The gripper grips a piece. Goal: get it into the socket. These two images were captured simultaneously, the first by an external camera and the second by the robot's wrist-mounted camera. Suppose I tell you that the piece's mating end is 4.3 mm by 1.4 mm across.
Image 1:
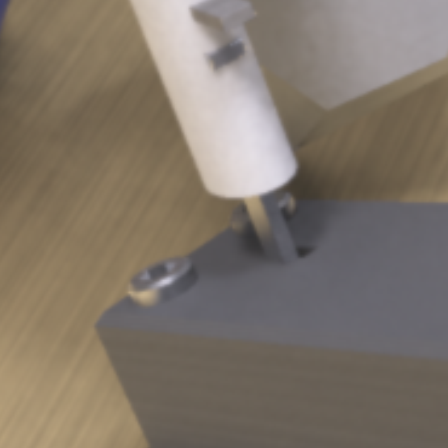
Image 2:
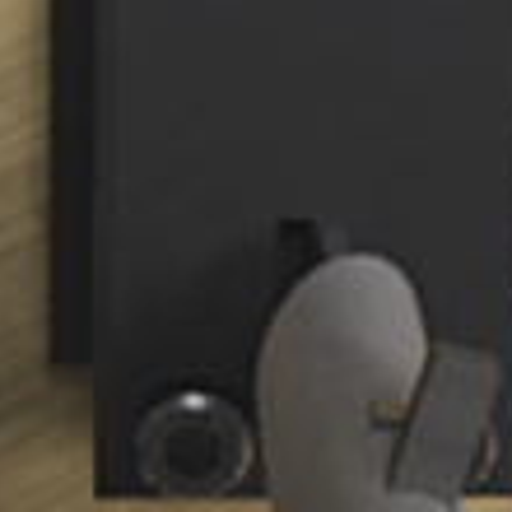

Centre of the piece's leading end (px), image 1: (282, 256)
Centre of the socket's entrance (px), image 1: (294, 251)
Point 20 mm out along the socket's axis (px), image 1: (212, 55)
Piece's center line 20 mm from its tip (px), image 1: (205, 61)
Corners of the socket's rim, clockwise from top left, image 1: (269, 256), (285, 245), (318, 247), (303, 258)
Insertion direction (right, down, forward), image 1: [0.35, 0.88, 0.33]
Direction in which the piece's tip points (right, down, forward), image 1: [0.32, 0.86, 0.39]
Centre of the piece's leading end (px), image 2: (321, 263)
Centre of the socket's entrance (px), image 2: (294, 259)
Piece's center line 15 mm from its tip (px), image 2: (352, 441)
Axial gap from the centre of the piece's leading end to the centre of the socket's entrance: 0.3 mm
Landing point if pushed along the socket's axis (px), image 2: (320, 259)
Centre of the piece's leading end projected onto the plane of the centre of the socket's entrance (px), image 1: (283, 259)
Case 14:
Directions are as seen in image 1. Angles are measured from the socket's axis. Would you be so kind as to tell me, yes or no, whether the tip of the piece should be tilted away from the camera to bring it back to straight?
No
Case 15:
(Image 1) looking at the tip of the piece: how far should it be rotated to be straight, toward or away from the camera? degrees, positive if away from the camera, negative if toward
-4°
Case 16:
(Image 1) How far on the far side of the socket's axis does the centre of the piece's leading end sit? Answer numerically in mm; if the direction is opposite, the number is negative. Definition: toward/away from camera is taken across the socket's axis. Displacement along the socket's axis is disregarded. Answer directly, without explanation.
-0.8
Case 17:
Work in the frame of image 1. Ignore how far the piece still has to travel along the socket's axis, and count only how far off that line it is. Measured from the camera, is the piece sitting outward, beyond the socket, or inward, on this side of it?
Inward
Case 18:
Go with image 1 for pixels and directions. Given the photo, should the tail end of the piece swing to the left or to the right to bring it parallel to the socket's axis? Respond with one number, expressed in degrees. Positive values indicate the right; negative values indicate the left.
-1
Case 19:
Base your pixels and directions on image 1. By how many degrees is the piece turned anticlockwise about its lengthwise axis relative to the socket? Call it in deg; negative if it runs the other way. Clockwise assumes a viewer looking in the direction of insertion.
-17
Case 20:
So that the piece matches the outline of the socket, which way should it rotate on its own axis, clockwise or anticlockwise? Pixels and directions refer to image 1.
Anticlockwise
